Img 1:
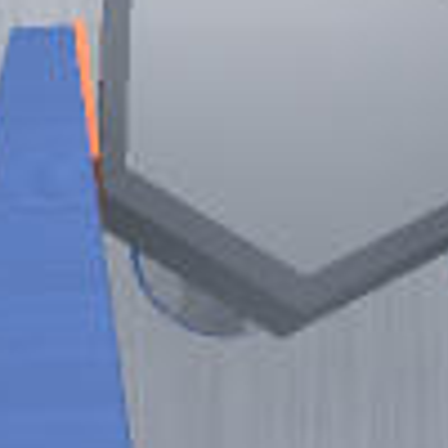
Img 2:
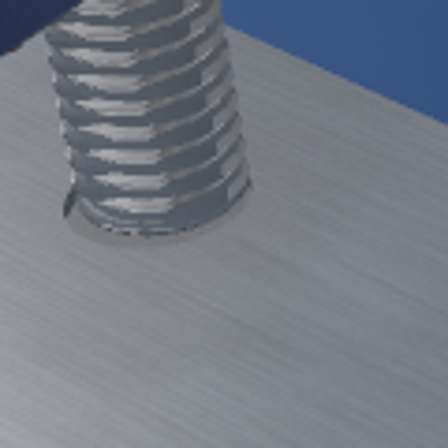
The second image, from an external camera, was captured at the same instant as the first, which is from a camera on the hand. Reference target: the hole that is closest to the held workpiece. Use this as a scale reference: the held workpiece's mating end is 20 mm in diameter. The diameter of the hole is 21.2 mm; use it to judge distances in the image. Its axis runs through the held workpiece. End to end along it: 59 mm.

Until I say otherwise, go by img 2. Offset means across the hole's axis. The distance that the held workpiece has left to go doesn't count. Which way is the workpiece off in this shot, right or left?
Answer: It's off to the right.
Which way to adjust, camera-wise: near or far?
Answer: Far.
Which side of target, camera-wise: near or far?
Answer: Near.
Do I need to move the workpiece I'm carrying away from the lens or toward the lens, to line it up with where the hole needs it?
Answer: I need to move it away from the lens.
